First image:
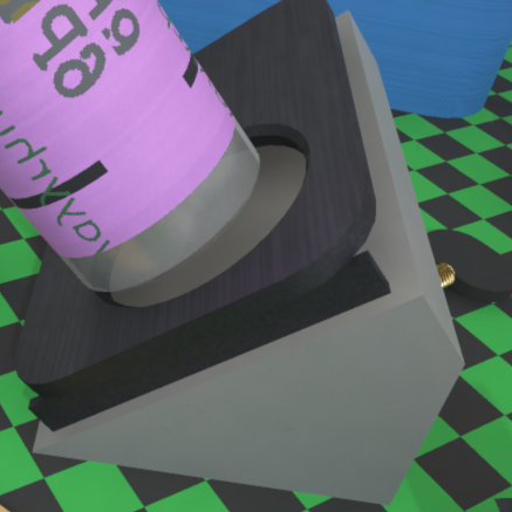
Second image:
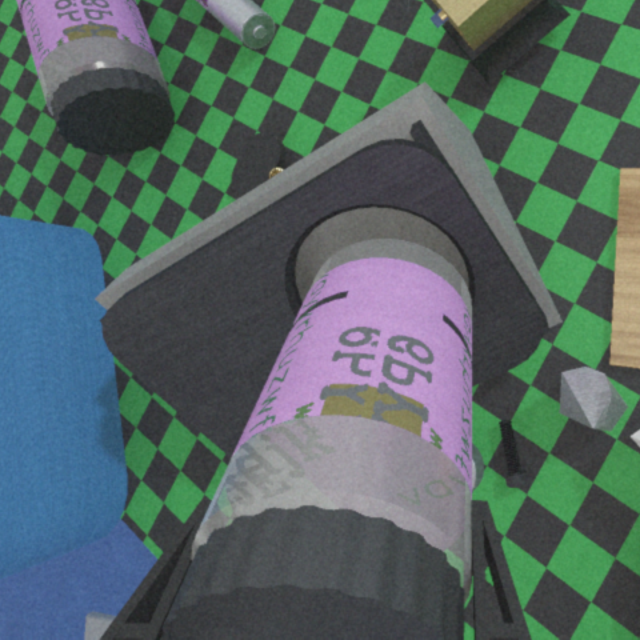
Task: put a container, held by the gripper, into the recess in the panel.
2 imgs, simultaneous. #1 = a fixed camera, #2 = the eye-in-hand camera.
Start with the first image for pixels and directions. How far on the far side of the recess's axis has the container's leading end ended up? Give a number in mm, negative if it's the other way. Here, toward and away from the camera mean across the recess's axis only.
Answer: +1
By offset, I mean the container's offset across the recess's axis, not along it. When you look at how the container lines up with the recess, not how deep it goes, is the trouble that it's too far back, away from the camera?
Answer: Yes
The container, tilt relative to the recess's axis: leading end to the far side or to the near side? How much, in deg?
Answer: Near side, 2°
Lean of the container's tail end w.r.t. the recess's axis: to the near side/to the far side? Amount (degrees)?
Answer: Far side, 2°
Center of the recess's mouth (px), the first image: (193,211)
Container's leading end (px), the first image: (169,219)
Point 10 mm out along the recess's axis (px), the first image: (170,180)
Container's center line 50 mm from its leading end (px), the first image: (40,50)
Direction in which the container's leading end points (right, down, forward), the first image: [0.59, 0.67, 0.45]
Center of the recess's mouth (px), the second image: (380,290)
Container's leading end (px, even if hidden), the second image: (392,305)
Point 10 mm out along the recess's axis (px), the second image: (376,309)
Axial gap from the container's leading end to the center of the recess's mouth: 1 mm
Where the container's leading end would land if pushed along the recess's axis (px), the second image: (392,302)
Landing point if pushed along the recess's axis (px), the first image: (172,223)
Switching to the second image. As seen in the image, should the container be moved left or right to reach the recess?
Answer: Left
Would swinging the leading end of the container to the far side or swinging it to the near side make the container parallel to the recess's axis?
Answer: Far side
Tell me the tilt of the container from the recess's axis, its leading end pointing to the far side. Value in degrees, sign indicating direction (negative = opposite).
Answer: -2
